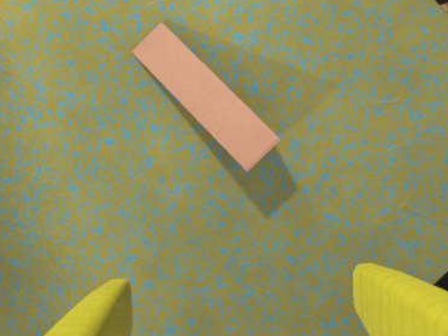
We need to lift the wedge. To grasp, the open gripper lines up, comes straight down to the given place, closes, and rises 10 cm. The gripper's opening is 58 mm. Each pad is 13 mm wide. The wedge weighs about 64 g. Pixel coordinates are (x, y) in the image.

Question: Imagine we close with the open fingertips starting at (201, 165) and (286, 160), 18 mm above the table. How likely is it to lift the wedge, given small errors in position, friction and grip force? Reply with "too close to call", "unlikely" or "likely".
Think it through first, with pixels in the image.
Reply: Way in: clear.
The fingers overlap it by 23 mm from their tips.
They meet a corner or a slope.
That's too steep for friction to hold.
Answer: unlikely
